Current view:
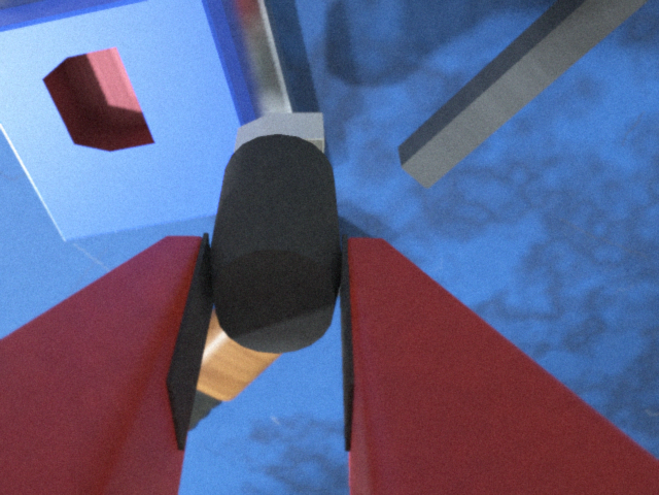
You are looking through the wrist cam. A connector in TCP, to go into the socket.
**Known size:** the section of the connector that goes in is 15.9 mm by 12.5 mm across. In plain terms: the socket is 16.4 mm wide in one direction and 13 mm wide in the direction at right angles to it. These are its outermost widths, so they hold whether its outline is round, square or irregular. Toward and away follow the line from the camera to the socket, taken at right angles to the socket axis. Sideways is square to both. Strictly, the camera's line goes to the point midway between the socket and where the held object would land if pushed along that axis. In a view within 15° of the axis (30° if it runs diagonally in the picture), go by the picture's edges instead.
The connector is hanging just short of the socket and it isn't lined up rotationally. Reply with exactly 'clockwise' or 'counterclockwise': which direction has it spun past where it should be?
clockwise

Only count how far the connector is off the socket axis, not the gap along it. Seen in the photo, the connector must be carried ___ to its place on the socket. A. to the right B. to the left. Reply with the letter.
B

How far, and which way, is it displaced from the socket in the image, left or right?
28.8 mm right

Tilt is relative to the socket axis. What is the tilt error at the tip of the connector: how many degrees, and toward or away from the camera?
2° away from the camera
